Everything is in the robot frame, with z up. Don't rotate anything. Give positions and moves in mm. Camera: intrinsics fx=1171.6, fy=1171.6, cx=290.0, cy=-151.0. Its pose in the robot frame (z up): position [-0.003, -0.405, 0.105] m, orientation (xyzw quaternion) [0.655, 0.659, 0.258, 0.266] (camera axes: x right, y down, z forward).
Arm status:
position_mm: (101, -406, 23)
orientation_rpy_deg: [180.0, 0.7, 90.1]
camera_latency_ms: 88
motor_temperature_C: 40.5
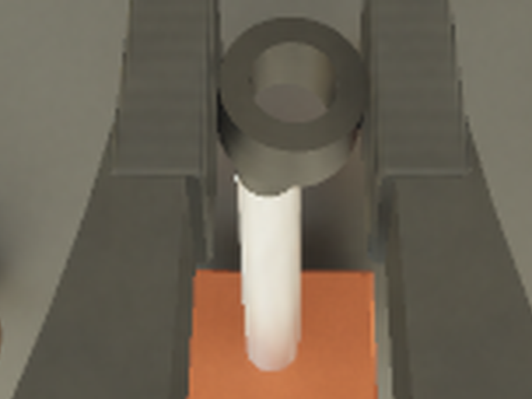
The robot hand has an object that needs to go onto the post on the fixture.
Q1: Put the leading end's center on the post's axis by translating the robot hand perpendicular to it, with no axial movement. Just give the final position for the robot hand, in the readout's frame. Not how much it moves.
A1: (101, -409, 13)
